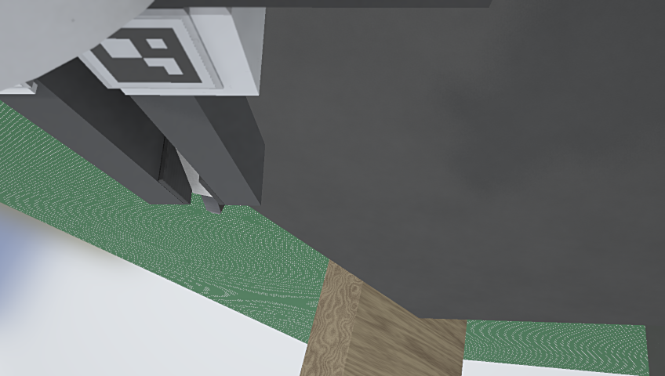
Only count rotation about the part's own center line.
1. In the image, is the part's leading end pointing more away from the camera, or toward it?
away
